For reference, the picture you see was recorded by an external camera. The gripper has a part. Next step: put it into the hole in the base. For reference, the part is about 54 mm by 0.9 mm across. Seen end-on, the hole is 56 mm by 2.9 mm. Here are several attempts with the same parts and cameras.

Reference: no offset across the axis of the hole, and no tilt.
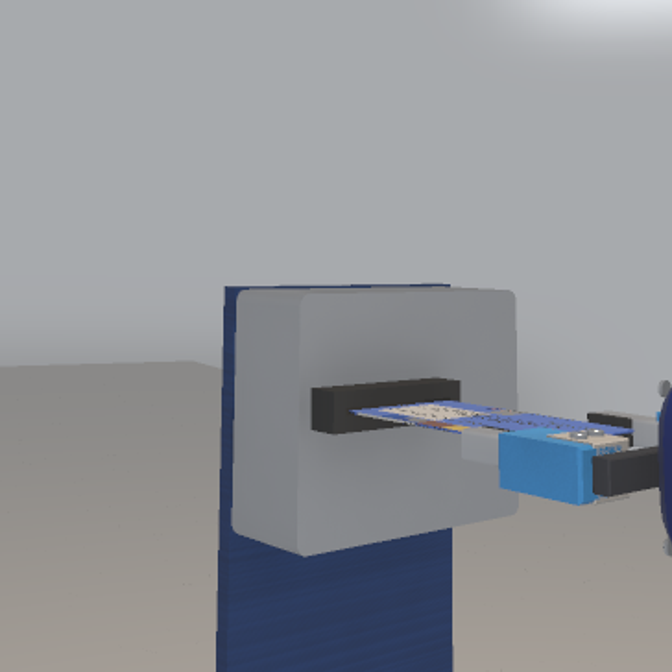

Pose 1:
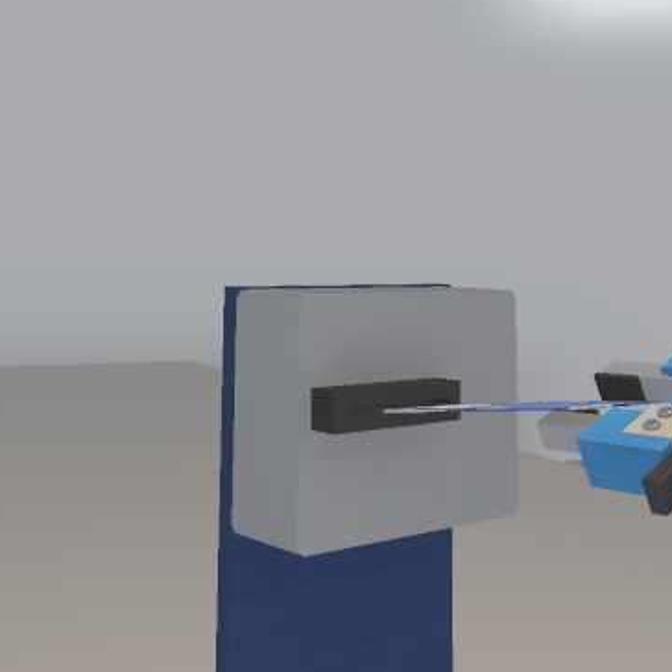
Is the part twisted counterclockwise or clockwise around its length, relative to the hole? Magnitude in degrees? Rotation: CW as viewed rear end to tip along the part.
1 deg clockwise

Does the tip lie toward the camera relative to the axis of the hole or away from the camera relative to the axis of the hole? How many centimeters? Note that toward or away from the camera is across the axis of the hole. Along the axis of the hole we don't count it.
0.29 cm away
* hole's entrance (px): (400, 406)
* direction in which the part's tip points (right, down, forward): [-0.63, 0.23, 0.74]

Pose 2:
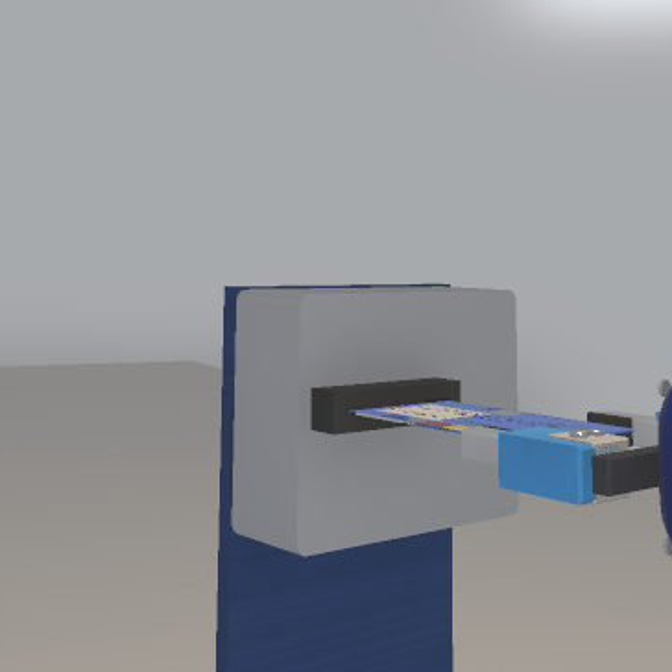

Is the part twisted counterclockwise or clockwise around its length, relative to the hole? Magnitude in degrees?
0 deg

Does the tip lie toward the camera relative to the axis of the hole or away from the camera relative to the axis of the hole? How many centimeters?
0.01 cm toward
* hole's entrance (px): (400, 406)
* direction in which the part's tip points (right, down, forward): [-0.62, 0.11, 0.77]

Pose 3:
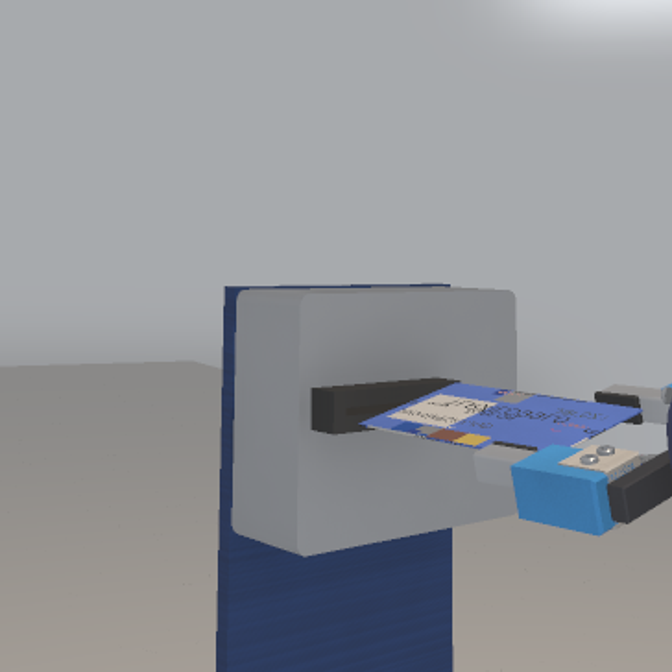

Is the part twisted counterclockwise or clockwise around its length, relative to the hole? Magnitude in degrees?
12 deg counterclockwise

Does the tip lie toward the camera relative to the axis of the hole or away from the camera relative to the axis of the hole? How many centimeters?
0.21 cm away
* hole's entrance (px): (400, 406)
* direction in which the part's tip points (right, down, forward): [-0.62, 0.11, 0.78]

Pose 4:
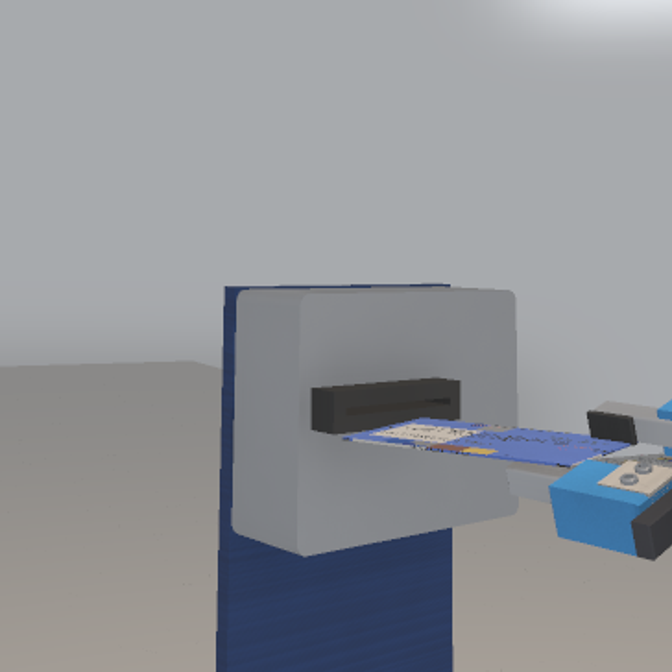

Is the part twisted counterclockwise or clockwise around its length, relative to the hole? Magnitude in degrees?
1 deg counterclockwise

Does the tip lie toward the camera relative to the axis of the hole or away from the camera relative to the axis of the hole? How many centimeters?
1.62 cm toward
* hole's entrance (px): (400, 406)
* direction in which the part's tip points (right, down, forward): [-0.78, 0.10, 0.62]

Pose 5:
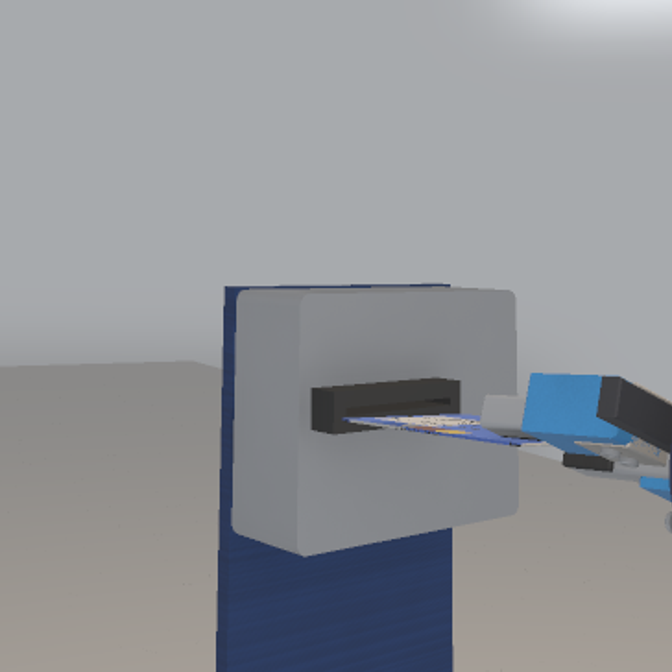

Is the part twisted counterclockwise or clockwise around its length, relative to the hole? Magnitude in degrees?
2 deg clockwise

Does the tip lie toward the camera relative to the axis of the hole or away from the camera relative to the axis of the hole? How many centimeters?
2.75 cm toward
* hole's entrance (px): (400, 406)
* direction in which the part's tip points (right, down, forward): [-0.53, 0.17, 0.83]
